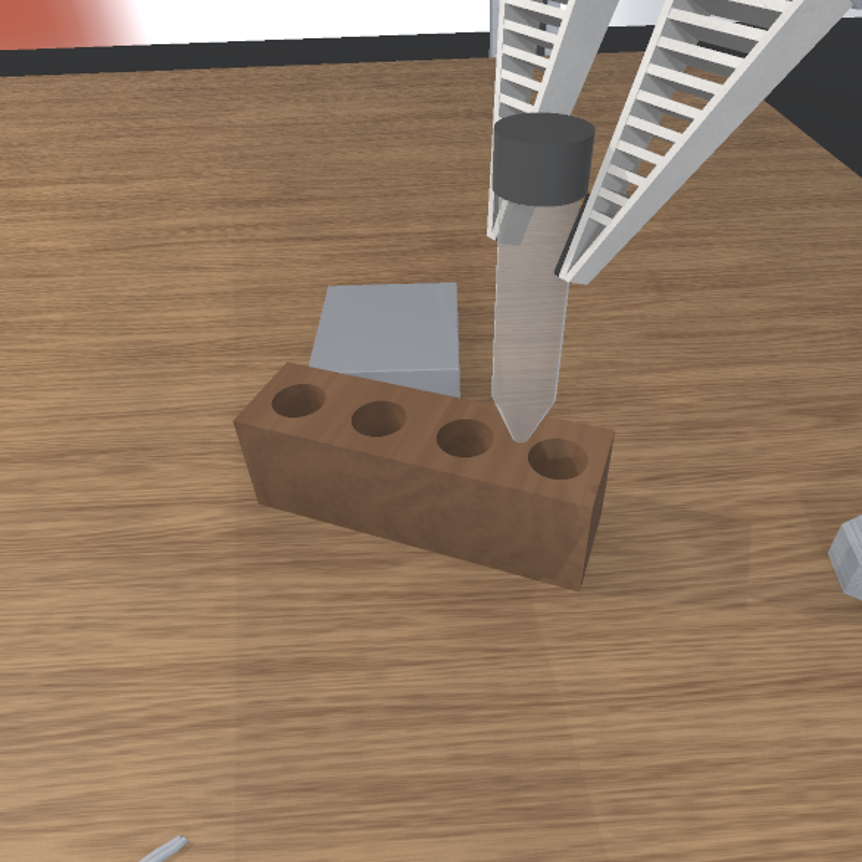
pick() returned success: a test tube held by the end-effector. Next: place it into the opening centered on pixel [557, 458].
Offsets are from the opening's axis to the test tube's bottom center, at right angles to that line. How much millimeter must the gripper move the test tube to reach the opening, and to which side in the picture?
12.9 mm to the right

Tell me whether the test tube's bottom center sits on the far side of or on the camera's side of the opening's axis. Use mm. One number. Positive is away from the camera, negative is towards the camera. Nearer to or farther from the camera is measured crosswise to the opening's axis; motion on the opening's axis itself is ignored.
-13.7

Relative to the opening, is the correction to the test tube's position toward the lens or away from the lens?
Away from the lens
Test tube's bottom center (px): (520, 437)
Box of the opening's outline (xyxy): [528, 438, 588, 479]
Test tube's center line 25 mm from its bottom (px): (525, 374)
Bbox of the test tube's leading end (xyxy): [512, 432, 528, 442]
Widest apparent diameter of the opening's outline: 60 px
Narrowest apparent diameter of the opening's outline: 41 px
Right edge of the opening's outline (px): (588, 460)
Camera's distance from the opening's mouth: 24.8 cm
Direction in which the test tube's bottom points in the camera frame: [0.00, 0.76, 0.65]
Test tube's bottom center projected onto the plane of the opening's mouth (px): (518, 483)
